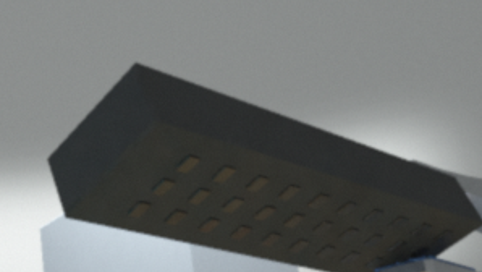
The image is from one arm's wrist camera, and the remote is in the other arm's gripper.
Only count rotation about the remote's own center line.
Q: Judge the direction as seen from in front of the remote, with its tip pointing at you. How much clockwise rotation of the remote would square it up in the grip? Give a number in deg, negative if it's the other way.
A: 20

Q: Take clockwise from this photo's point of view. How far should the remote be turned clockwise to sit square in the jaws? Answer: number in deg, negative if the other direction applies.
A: 20

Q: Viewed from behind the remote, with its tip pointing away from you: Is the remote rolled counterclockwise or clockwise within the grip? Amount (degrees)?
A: 20 degrees clockwise

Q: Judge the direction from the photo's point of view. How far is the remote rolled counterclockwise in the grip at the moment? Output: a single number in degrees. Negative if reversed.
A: 20
